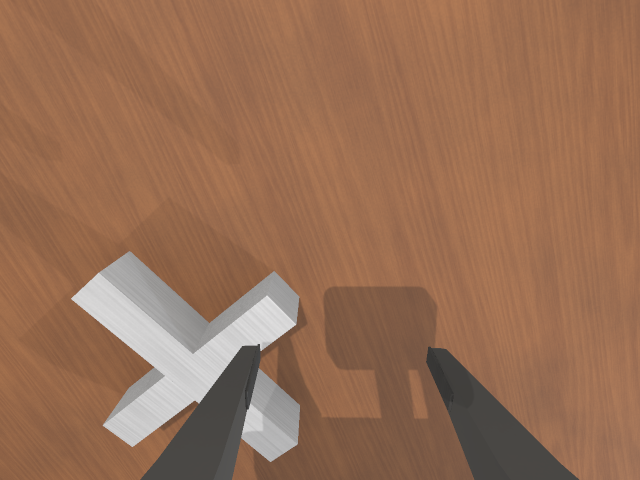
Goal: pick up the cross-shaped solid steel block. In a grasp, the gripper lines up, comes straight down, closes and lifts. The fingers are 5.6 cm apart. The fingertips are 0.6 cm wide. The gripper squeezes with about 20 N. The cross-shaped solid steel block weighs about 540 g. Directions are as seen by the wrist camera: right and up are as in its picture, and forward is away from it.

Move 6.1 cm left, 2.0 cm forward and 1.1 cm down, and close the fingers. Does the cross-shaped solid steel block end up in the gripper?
No.

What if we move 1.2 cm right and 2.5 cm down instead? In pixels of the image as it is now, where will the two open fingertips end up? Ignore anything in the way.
(297, 427) and (464, 429)

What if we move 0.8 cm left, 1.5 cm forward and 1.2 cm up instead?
(245, 307) and (393, 309)

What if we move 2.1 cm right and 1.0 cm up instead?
(322, 323) and (488, 325)

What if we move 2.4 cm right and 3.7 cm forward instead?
(329, 324) and (455, 326)

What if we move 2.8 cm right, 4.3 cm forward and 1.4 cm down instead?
(337, 351) and (459, 353)

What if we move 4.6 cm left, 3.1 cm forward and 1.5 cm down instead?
(163, 363) and (295, 364)

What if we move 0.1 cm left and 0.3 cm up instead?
(256, 342) and (423, 344)
